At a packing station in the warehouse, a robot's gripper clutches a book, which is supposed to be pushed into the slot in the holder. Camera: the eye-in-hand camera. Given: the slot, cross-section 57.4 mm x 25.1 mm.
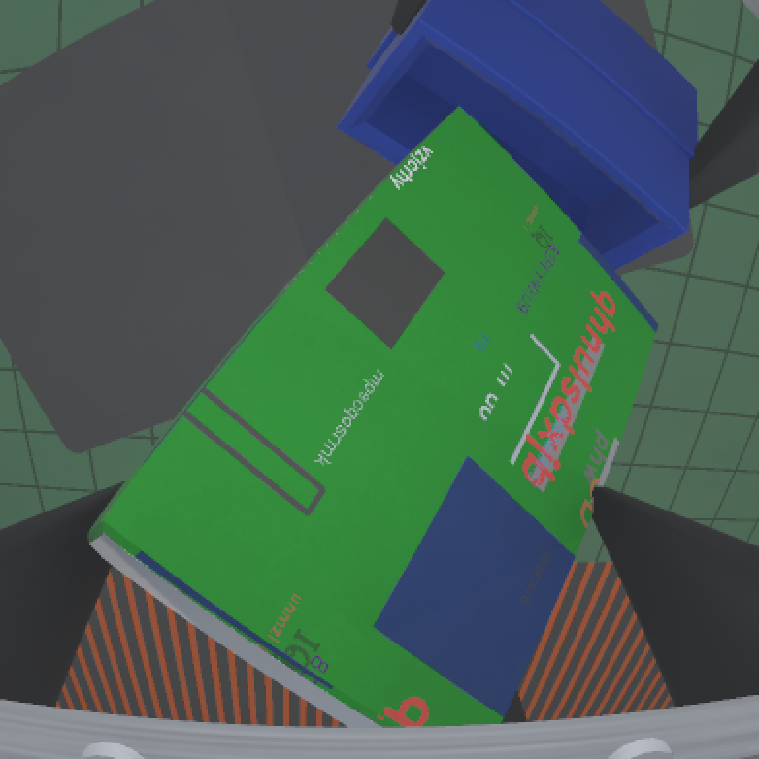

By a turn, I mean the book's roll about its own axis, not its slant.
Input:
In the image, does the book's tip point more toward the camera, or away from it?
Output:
Away
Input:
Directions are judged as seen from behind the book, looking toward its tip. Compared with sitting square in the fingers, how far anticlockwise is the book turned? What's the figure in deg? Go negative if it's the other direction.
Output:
-32
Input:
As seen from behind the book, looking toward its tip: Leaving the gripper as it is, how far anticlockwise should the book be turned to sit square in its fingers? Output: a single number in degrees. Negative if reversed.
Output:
32
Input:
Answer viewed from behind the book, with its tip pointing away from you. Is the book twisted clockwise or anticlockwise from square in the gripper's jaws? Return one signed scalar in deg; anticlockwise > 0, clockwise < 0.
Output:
-32
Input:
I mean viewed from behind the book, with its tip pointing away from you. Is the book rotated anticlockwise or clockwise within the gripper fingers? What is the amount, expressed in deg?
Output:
Clockwise, 32 degrees
